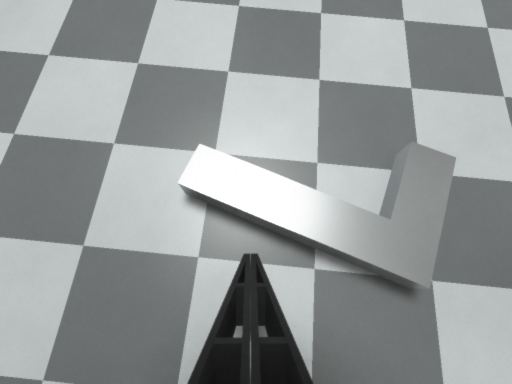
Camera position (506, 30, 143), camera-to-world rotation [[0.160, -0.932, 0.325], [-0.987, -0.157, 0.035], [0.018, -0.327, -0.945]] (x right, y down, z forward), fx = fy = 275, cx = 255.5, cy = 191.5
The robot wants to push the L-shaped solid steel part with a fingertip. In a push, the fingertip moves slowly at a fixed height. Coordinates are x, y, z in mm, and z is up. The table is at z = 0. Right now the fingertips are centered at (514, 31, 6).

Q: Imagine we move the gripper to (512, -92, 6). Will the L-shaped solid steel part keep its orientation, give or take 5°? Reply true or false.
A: true

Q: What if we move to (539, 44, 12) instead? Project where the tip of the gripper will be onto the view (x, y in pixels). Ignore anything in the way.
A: (232, 211)

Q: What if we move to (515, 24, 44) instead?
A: (270, 261)
